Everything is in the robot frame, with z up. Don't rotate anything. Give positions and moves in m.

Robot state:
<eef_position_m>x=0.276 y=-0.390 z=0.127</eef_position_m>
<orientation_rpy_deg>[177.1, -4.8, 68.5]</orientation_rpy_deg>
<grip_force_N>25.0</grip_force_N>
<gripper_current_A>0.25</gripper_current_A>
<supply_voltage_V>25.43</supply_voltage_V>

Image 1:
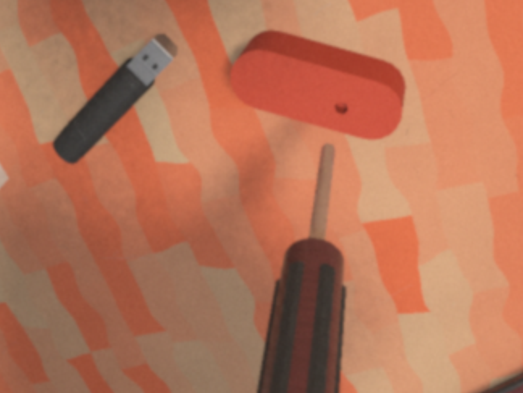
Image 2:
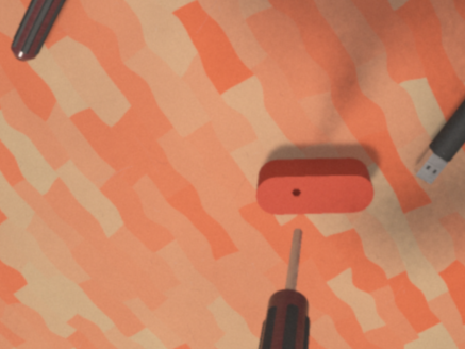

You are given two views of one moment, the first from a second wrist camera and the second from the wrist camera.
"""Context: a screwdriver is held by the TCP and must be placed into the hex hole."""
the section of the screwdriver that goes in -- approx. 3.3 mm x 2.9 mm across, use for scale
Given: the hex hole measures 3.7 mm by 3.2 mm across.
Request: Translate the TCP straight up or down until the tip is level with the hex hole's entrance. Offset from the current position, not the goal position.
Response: x=0.000 y=0.000 z=-0.025

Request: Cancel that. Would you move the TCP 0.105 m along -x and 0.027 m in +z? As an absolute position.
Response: x=0.171 y=-0.390 z=0.154
